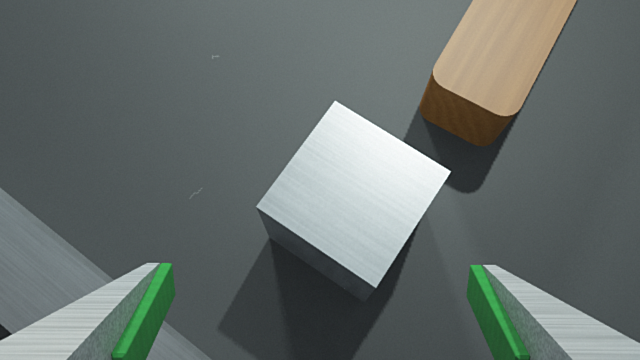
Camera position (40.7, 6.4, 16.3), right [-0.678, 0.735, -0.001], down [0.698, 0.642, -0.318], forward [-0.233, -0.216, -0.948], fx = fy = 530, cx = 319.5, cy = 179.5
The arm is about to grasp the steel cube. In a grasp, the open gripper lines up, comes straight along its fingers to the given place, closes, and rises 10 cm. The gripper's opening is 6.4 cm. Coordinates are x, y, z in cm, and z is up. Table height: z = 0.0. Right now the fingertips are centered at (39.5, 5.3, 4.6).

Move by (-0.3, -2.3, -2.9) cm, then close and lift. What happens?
A finger hits the steel cube on the way in.

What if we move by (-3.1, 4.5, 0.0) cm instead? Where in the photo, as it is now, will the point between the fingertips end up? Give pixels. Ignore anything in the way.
(573, 313)

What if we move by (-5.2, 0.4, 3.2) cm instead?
(530, 60)
